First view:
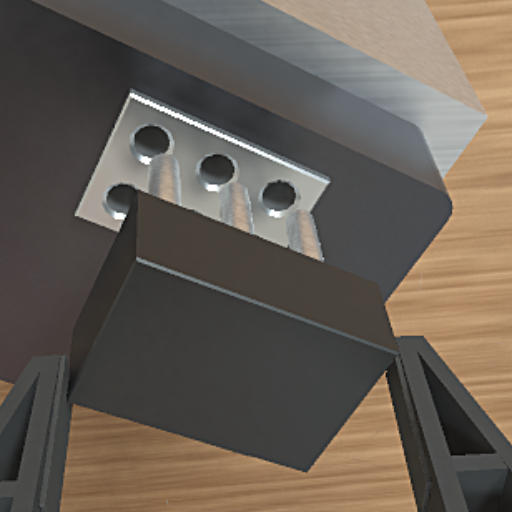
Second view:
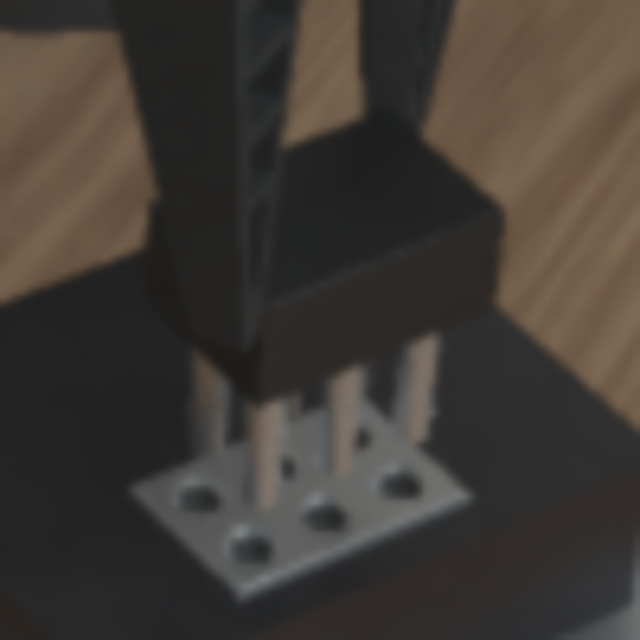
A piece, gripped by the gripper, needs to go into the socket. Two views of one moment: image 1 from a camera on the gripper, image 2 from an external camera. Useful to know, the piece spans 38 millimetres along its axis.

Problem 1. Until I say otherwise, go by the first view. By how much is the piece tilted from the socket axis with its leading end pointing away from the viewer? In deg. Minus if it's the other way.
1
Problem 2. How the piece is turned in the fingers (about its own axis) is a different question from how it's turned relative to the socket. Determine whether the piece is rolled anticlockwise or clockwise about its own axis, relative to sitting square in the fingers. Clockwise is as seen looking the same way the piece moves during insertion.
Clockwise
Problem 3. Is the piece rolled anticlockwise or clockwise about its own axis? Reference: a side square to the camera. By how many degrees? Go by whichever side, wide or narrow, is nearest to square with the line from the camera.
Clockwise, 30 deg
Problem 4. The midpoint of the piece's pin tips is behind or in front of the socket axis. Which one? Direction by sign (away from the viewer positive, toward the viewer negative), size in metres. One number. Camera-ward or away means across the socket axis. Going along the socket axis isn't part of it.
-0.0018
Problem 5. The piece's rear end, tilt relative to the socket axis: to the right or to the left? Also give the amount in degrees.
Right, 1 deg
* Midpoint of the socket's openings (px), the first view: [201, 200]
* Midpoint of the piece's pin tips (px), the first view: [217, 225]
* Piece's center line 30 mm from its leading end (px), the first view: [228, 342]
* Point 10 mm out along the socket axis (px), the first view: [203, 232]
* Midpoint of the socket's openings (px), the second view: [300, 488]
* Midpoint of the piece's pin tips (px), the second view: [308, 438]
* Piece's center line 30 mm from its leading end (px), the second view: [323, 253]
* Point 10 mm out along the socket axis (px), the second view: [303, 429]
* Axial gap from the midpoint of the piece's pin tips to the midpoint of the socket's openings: 0.0108 m
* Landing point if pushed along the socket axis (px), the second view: [304, 503]
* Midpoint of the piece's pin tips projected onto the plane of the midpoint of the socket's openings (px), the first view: [215, 190]
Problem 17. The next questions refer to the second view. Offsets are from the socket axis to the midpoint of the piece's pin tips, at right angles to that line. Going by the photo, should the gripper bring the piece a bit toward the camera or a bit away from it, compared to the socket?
A bit away from the camera, 2.9 mm.
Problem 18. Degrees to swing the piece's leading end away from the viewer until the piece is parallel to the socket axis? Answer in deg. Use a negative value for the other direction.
-1
